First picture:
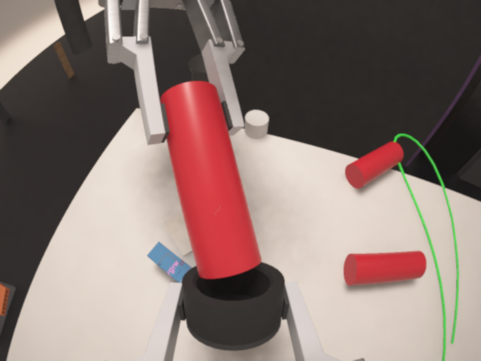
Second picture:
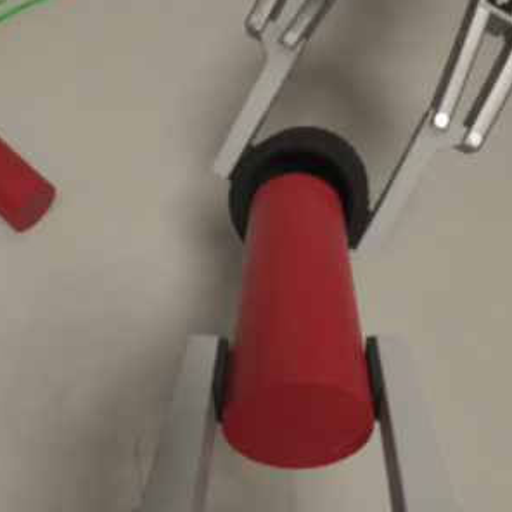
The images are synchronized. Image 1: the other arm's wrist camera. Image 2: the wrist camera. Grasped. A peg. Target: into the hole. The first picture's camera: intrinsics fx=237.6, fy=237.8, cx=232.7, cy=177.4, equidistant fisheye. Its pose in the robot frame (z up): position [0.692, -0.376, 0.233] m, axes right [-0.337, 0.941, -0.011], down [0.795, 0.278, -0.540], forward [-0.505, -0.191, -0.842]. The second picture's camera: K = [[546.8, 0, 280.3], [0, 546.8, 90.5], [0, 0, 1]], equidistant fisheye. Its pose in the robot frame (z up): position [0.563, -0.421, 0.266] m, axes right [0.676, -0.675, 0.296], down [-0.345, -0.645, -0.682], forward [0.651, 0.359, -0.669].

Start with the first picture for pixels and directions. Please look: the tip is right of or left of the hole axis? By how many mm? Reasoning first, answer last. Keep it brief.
Tip at x=230, y=266, hole at x=233, y=278
Gap along the axis ≈ 5.3 mm
Pushed straight in, it lands at x=230, y=276
Its miss has a component of 2.8 px left
Scale that way ≈ 2.03 px/mm
Offset = 2.8 / 2.03 = 1.4 mm
So: Left, 1.4 mm
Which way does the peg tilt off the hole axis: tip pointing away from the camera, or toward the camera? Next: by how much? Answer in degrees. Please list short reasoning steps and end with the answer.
If it were straight, the peg would be seen about 64° from end-on
It's seen about 76° from end-on
Its tail end leans 76 - 64 = 12° away from the camera, so its tip points toward the camera
So: Toward, 12°
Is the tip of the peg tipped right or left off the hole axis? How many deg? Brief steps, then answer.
Tip at x=230, y=266
50 mm back along its center line: x=205, y=168
If it were straight, that would be at x=229, y=163
The difference has a component of 25.2 px left
At about 2.12 px/mm, that's 25.2 / 2.12 = 11.9 mm
Its tail end leans asin(11.9 / 50) = 14° that way, so its tip points right
So: Right, 14°
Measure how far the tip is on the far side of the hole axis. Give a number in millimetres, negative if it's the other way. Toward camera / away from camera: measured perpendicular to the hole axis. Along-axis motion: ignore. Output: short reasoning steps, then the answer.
The first picture: tip at x=230, y=266, hole at x=233, y=278
The second picture: tip at x=295, y=215, hole at x=298, y=203
Let g be the gap along the axis, d the offset away from the first picture's camera, and s the offset to the right in the first picture
s ≈ -1.4 mm
In the first picture it looks 5.9 mm out along the axis: 0.88 g + 0.48 d = 5.9
In the second picture it looks 4.0 mm out along the axis: 0.25 g + 0.97 d - 0.03 s = 4.0
Solving: g = 5.2 mm, d = 2.7 mm
So: 2.7
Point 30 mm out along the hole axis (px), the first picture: x=232, y=220
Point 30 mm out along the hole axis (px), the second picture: x=286, y=225
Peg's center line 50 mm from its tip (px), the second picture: x=296, y=309
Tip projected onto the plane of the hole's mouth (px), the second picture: x=297, y=211
